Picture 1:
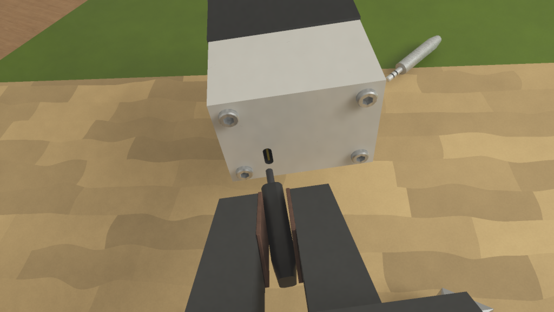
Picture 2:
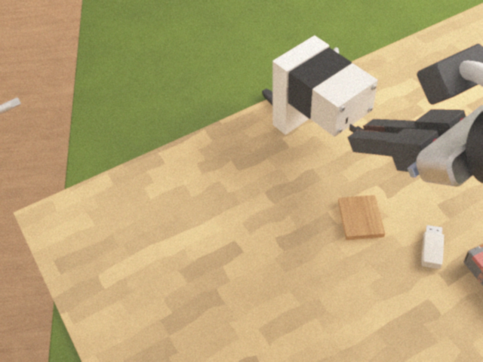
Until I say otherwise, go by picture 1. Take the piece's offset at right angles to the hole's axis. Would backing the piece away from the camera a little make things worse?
Yes

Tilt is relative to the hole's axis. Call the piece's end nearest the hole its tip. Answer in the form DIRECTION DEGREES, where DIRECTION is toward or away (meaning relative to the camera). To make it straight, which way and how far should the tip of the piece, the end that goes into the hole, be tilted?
toward 2

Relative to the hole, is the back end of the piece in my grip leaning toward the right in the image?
Yes

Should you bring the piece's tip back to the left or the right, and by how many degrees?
The right, 2°

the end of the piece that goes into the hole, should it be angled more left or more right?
right
